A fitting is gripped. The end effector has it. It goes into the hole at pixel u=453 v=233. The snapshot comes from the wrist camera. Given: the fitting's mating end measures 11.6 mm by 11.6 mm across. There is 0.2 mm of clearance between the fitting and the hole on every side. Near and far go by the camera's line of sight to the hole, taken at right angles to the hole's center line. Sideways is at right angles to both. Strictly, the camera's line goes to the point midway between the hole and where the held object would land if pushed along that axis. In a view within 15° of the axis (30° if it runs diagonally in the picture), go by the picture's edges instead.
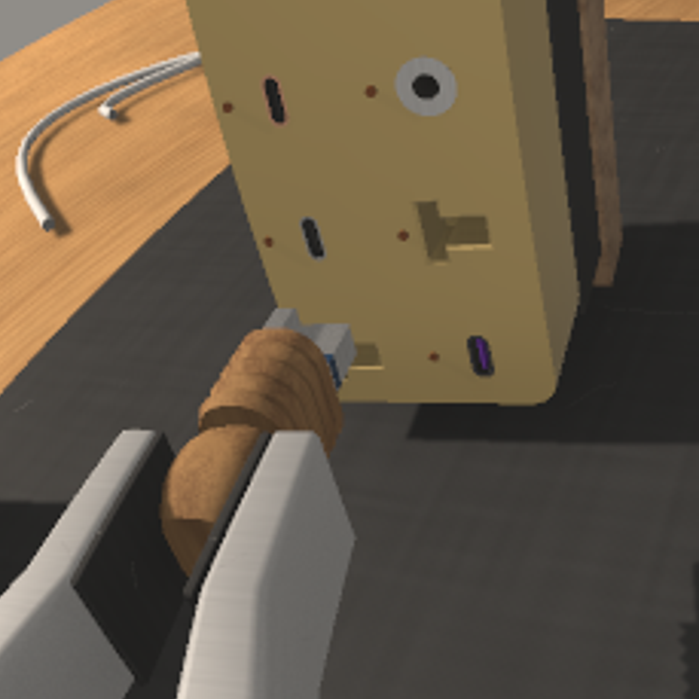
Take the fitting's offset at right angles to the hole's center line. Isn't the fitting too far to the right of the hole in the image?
No

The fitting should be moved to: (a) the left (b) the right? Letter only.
b

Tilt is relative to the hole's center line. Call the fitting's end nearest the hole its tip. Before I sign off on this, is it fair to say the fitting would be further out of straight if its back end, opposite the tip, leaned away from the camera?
No
